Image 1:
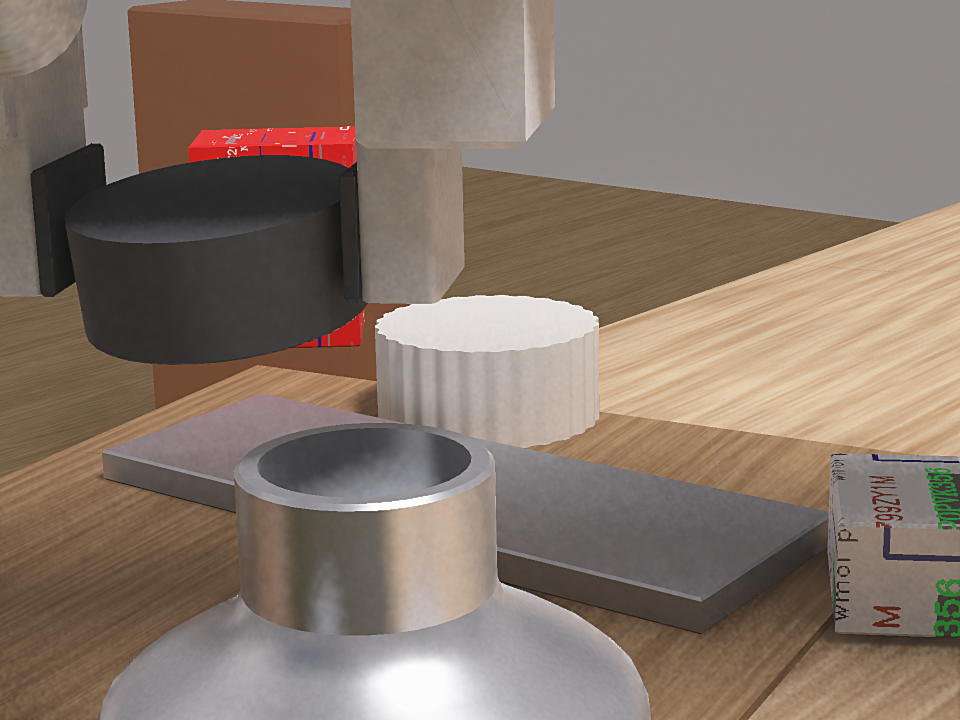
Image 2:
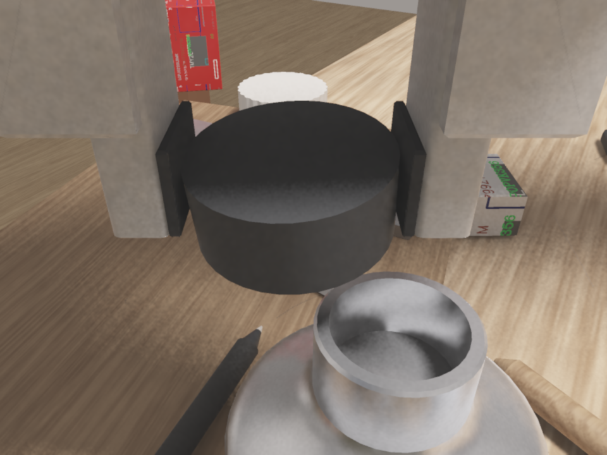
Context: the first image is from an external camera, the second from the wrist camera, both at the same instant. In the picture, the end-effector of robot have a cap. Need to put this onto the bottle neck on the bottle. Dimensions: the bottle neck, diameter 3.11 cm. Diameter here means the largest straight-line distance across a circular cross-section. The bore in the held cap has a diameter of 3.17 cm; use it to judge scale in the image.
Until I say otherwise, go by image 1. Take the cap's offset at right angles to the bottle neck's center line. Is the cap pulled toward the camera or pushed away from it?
pushed

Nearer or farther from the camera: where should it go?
nearer

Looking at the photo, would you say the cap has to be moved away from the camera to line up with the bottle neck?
No

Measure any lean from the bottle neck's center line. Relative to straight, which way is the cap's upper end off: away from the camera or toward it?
Its upper end is off toward the camera.

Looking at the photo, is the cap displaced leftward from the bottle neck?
Yes

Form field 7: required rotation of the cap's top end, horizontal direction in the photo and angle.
Right, 4.9°

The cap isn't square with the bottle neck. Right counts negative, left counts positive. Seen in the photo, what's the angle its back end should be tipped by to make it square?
-4.9°
